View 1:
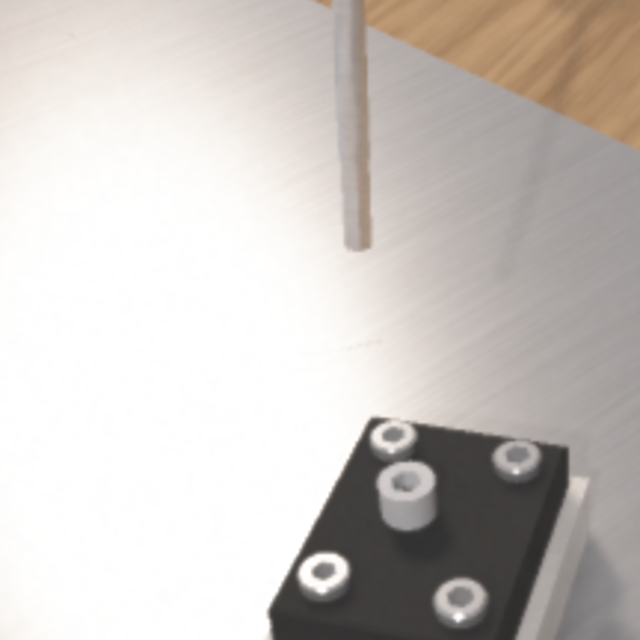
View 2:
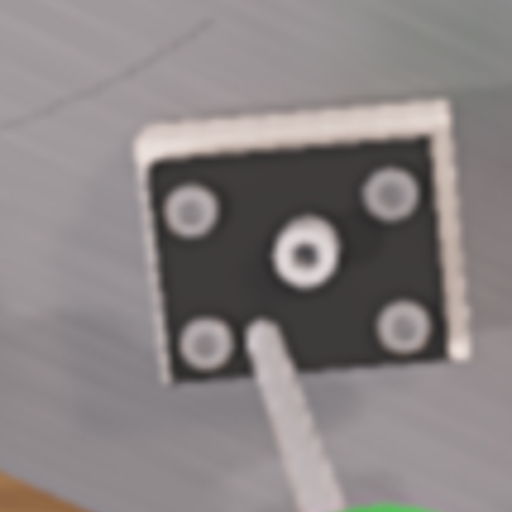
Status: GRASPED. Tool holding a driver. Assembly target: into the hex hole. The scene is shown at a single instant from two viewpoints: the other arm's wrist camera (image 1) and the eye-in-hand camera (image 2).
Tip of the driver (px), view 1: (358,246)
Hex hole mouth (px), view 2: (305,256)
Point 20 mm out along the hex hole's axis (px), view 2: (291,305)
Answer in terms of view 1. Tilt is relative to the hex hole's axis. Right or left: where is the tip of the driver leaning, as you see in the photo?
left
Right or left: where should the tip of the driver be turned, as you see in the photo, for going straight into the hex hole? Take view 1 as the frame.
right
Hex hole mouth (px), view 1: (406,481)
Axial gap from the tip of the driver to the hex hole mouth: 36 mm
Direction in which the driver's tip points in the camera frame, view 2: [-0.20, -0.14, 0.97]
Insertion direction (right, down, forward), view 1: [0.05, 0.81, 0.59]
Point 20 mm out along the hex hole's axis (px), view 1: (391,355)
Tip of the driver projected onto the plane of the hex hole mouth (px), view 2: (291,243)
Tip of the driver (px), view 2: (262,335)
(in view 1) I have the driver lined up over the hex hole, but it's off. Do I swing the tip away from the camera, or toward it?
Away from the camera.
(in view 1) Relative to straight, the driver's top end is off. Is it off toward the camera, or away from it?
away
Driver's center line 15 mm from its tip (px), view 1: (352,114)
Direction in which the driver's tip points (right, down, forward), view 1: [-0.01, 0.90, 0.43]
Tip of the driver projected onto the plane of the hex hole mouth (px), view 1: (388,486)
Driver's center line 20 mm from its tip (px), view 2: (283,398)
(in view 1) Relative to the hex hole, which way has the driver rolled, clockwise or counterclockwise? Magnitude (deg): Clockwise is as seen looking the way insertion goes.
Can't tell exactly from this view: somewhere between 16° clockwise and 22° counterclockwise. A closer look or another angle would help.
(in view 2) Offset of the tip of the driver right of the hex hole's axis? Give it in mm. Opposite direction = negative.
-2
